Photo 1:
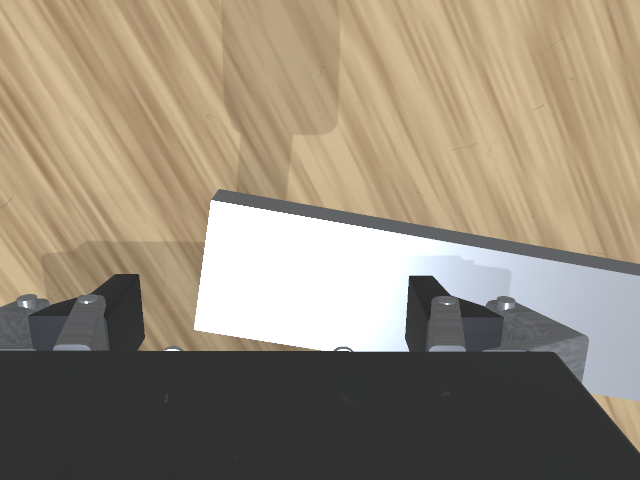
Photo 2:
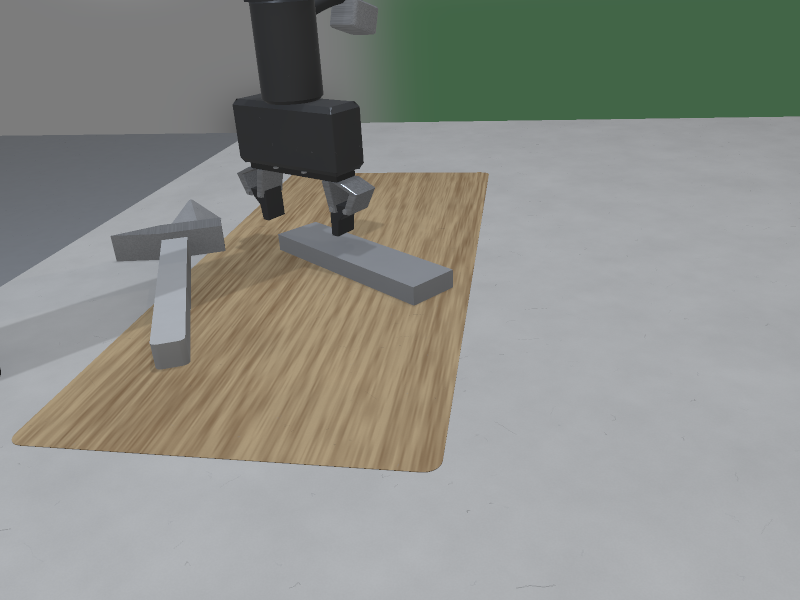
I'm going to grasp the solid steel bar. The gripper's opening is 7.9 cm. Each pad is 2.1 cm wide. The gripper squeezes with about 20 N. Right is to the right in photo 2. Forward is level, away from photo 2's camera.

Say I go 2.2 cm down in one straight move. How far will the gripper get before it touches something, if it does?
About 1.2 cm
